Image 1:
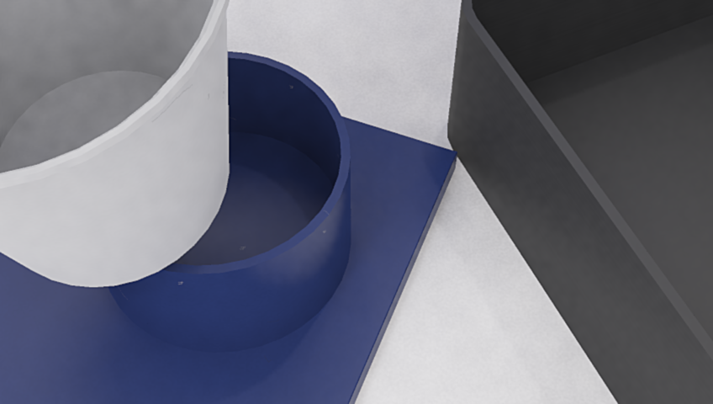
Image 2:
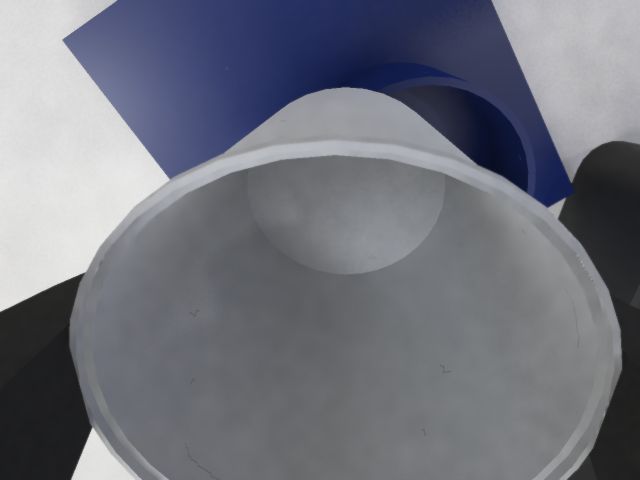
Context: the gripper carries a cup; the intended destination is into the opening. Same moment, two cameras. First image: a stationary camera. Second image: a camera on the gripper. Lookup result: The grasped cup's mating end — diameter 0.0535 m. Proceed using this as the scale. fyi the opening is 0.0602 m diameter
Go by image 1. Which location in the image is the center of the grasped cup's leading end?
(108, 172)

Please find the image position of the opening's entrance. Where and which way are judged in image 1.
(211, 154)

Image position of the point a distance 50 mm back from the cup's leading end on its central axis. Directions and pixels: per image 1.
(36, 47)

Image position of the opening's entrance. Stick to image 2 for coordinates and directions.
(423, 195)

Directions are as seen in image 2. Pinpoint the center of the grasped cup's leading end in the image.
(345, 189)

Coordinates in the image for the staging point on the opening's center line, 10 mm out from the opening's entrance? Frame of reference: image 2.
(433, 207)

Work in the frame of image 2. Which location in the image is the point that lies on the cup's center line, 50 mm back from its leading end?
(341, 301)

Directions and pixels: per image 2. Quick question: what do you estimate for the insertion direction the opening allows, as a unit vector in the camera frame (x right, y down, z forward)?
[-0.09, -0.39, 0.92]

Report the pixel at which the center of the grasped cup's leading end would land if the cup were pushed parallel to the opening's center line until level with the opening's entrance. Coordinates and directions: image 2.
(342, 182)

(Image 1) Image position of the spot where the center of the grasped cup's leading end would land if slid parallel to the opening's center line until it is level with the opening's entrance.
(114, 190)

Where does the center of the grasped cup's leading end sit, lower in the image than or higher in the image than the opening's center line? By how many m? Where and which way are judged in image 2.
Higher, 0.0044 m

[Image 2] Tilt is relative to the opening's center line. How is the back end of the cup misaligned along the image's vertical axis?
Tilted down

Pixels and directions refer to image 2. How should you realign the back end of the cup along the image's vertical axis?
Tilt it up
